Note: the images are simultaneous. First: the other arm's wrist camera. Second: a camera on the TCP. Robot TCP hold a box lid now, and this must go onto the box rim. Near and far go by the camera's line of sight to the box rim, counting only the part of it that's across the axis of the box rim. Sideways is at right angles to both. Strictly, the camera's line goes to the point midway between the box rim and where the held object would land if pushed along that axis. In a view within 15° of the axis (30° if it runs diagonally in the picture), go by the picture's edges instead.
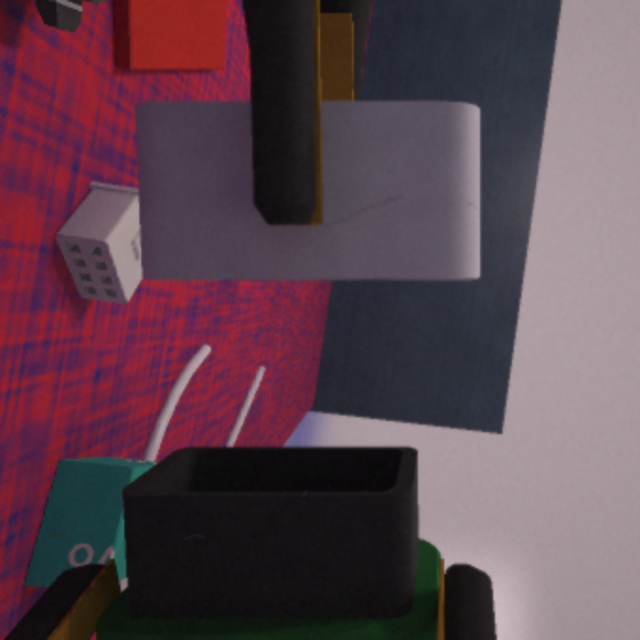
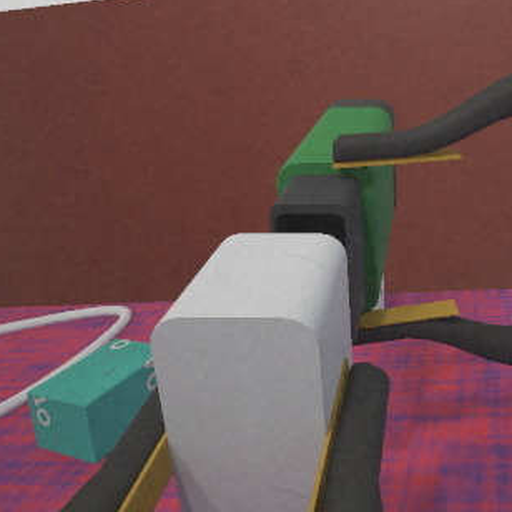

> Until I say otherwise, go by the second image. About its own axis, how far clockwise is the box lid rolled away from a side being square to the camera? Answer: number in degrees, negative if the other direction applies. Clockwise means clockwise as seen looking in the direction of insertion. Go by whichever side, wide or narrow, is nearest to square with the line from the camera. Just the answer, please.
-22

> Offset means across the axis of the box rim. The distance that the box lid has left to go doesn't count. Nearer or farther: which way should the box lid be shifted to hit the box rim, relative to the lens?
Farther

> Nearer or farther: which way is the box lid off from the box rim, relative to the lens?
Nearer
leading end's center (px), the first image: [324, 275]
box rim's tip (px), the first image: [282, 468]
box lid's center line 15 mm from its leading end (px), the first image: [322, 165]
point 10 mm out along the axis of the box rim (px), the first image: [281, 401]
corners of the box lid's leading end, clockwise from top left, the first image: [127, 280], [205, 272], [474, 272], [481, 280]
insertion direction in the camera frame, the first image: [0.00, 1.00, 0.08]
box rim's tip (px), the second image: [314, 280]
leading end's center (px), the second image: [291, 340]
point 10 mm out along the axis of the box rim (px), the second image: [303, 307]
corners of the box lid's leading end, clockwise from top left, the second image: [216, 232], [345, 232], [356, 435], [243, 435]
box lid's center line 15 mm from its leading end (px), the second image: [262, 413]
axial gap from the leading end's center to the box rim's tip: 28.7 mm
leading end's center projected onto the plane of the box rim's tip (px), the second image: [325, 252]
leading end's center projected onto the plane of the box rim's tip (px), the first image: [328, 477]

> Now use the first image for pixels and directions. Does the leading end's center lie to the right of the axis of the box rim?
yes
